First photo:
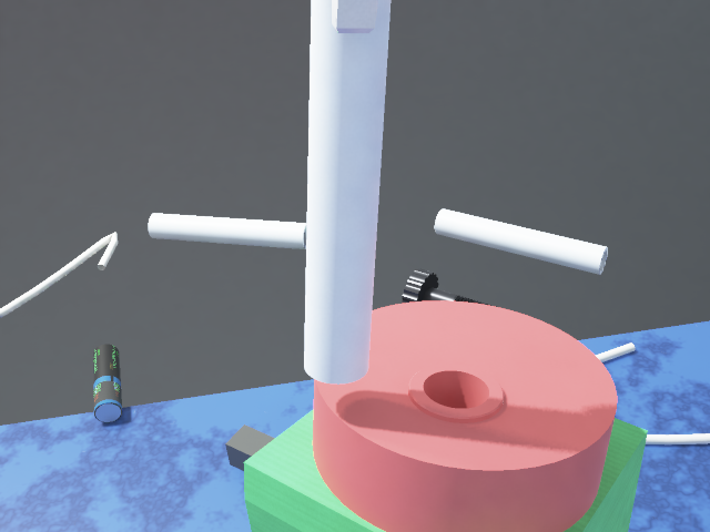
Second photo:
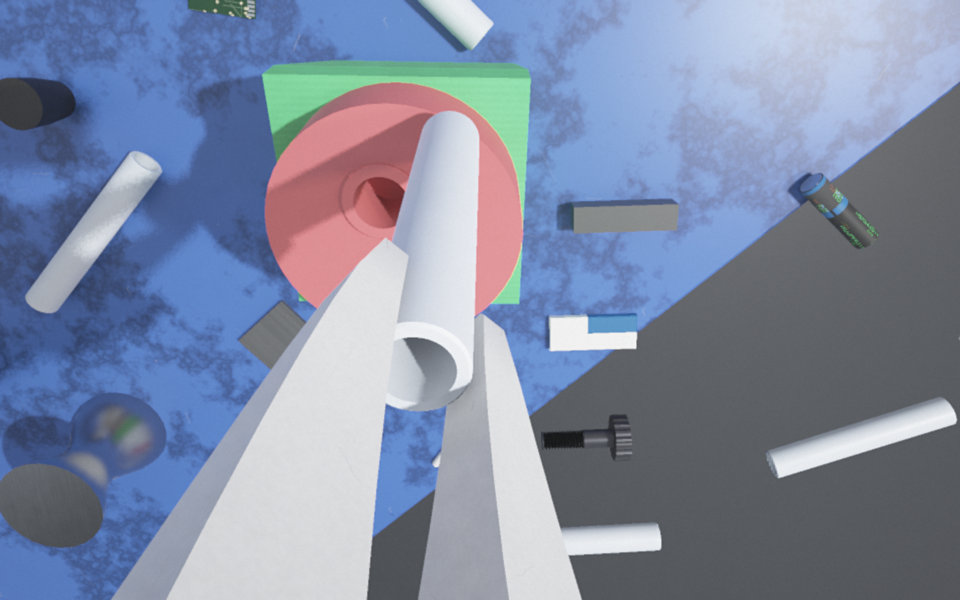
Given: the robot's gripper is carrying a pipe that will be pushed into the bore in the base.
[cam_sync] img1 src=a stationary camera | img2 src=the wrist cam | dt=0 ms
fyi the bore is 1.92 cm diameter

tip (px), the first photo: (336, 365)
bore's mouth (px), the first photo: (456, 388)
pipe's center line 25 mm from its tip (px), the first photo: (339, 285)
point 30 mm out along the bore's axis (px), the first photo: (466, 298)
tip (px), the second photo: (450, 140)
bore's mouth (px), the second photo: (381, 203)
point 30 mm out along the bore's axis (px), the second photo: (367, 243)
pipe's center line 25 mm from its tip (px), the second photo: (445, 169)
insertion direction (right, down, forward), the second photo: [0.00, -0.53, 0.85]
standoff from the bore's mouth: 0.0112 m
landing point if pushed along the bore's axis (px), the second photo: (451, 128)
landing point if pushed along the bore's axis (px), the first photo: (334, 399)
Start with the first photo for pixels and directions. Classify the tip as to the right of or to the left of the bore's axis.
left
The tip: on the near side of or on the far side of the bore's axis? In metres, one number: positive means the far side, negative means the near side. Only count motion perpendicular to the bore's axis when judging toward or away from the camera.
-0.0106
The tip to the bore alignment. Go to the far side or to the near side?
far side
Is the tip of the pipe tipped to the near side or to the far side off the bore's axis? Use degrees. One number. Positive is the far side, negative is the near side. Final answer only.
0.0
